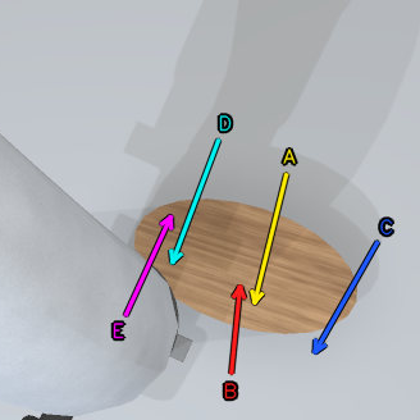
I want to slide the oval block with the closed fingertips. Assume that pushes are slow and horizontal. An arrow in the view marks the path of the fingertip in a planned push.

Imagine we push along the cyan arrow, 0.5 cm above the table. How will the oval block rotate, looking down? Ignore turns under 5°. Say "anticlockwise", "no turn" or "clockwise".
anticlockwise

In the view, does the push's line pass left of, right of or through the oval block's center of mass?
Left of it

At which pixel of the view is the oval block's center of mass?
(244, 266)

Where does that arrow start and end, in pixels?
From (218, 140) to (172, 262)
